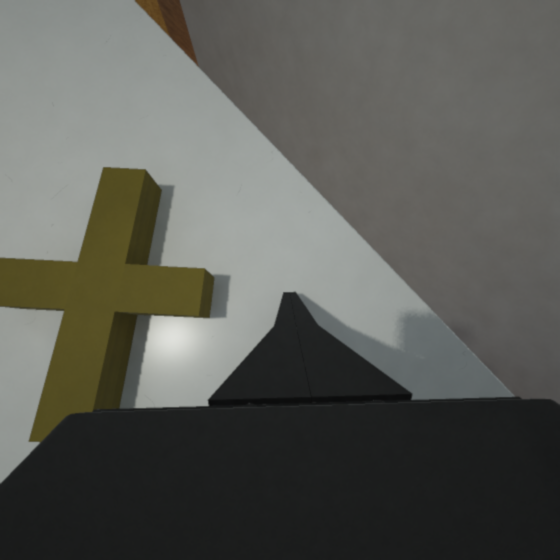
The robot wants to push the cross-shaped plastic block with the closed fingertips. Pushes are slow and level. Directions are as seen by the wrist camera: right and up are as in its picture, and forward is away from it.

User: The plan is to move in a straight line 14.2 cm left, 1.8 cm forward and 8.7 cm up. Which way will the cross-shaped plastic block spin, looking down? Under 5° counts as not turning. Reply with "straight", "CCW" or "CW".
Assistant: CCW
